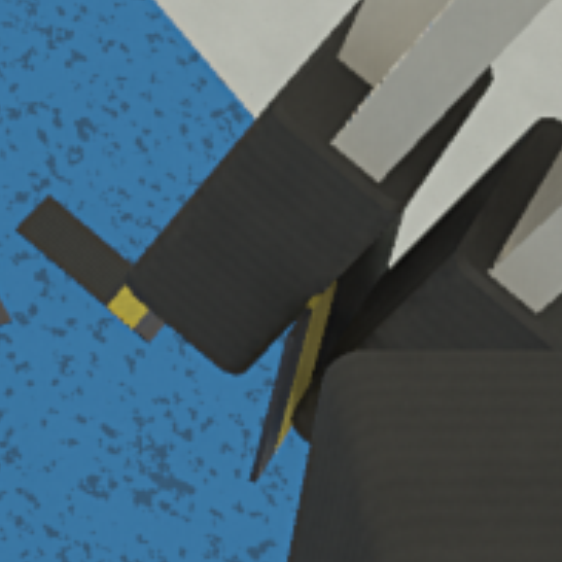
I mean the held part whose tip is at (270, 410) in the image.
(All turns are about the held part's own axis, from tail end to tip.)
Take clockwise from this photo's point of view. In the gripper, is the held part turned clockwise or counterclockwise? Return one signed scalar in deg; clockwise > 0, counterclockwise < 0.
-24
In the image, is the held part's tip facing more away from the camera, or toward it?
Toward
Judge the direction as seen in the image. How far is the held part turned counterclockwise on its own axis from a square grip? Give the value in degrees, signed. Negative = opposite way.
+24
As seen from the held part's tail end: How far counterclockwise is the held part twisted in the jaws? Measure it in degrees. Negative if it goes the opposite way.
-24
